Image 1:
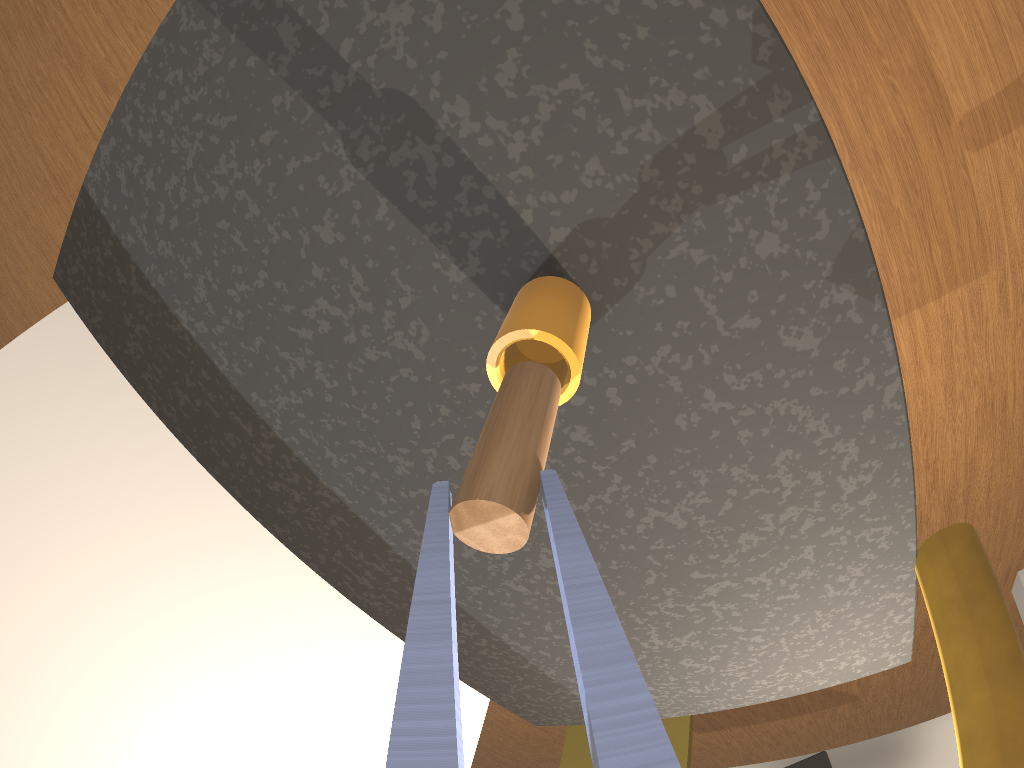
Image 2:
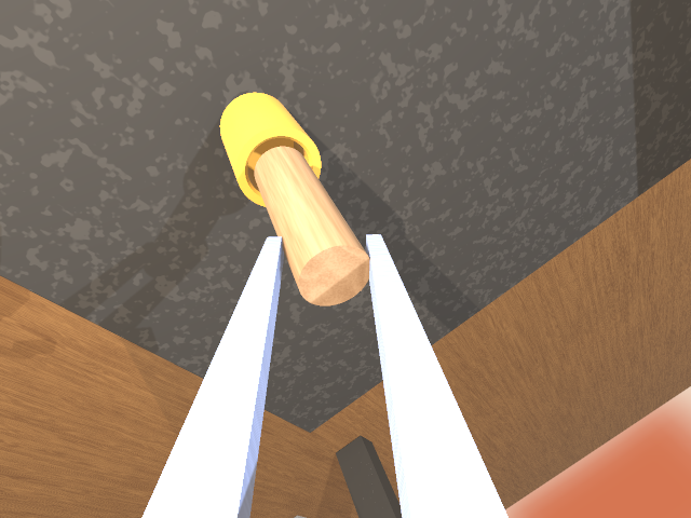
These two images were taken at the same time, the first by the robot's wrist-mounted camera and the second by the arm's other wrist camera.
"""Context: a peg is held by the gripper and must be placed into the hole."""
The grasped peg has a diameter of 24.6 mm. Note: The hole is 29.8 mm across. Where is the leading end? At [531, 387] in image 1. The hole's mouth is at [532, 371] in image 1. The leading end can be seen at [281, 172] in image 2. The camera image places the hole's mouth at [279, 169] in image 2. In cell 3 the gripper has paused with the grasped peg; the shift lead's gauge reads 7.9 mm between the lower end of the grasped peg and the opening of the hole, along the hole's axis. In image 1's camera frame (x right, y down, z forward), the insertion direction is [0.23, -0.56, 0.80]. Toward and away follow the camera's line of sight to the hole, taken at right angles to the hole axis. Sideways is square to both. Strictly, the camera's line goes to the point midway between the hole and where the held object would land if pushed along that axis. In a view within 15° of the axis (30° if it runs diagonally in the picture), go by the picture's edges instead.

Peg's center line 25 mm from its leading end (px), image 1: [520, 424]
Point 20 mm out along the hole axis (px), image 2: [290, 188]
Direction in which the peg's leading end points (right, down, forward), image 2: [-0.34, -0.59, 0.73]
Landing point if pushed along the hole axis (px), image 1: [535, 376]
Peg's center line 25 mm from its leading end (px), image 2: [295, 199]
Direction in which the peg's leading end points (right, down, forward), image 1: [0.21, -0.54, 0.82]
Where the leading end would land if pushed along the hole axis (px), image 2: [277, 165]
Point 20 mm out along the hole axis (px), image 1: [523, 399]

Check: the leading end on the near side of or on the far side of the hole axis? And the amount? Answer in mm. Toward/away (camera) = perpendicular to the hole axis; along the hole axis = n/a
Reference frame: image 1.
2.1 mm to the far side

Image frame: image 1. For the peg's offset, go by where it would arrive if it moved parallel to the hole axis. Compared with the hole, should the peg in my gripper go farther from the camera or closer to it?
It should go closer to the camera.

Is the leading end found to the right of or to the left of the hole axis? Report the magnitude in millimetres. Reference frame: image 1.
1.5 mm right

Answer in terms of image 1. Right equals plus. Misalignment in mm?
1.5 mm

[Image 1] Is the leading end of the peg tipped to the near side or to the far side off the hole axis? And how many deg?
1.6 degrees to the far side

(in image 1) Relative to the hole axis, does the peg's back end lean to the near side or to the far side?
Near side
